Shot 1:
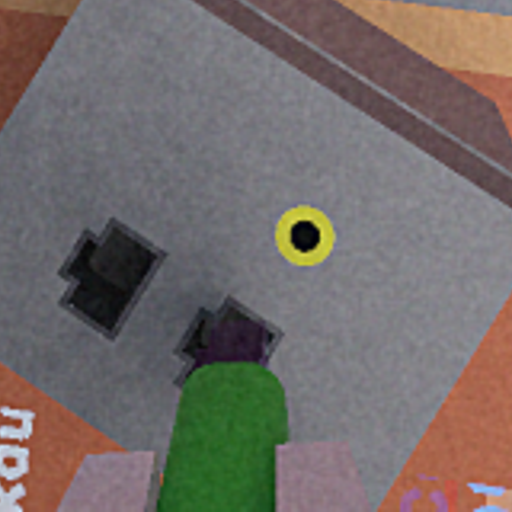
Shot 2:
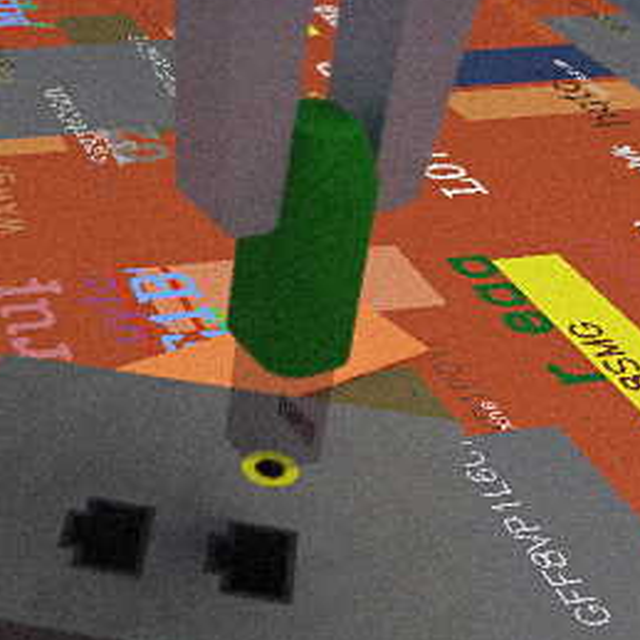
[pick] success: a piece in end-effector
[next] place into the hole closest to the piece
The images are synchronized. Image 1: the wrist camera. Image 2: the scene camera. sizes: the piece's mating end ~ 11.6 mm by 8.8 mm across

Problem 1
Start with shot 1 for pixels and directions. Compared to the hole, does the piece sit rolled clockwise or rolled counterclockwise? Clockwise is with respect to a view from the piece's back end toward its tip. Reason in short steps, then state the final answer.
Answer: Across its tip, its midline runs from (208, 368) to (278, 365)
Matched to the hole, that would run from (213, 346) to (273, 386)
So it's rolled about 37° counterclockwise
So: Counterclockwise
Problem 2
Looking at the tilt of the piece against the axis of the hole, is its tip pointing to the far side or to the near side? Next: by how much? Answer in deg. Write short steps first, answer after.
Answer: Tip at (243, 366)
30 mm back along its center line: (226, 497)
If it were straight, that would be at (226, 483)
The difference has a component of 14.3 px to the far side
At about 9.76 px/mm, that's 14.3 / 9.76 = 1.5 mm
Its back end leans asin(1.5 / 30) = 3° that way, so its tip points to the near side
So: 3° to the near side
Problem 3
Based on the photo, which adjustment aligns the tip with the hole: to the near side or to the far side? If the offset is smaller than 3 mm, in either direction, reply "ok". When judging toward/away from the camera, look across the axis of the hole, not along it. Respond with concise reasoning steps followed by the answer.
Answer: Shot 1: tip at (243, 366), hole at (229, 358)
Shot 2: tip at (272, 440), hole at (259, 561)
Let g be the gap along the axis, d the offset away from shot 1's camera, and s the offset to the right in shot 1
s ≈ 2.0 mm
In shot 1 it looks 0.6 mm out along the axis: 0.37 g + 0.93 d - 0.01 s = 0.6
In shot 2 it looks 14.8 mm out along the axis: 0.77 g - 0.59 d + 0.25 s = 14.8
Solving: g = 14.6 mm, d = -5.2 mm
So: Far side
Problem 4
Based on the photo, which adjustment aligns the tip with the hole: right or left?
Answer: Left
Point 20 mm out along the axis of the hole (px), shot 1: (217, 424)
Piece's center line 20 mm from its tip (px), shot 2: (291, 307)
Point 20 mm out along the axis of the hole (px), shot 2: (274, 430)
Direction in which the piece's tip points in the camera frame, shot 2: [-0.05, 0.89, 0.44]
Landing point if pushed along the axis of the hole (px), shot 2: (261, 532)
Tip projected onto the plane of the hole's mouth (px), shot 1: (250, 322)
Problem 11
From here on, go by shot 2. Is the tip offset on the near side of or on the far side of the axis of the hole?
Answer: Far side
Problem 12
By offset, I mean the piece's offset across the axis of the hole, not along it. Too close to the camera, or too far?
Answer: Too far.
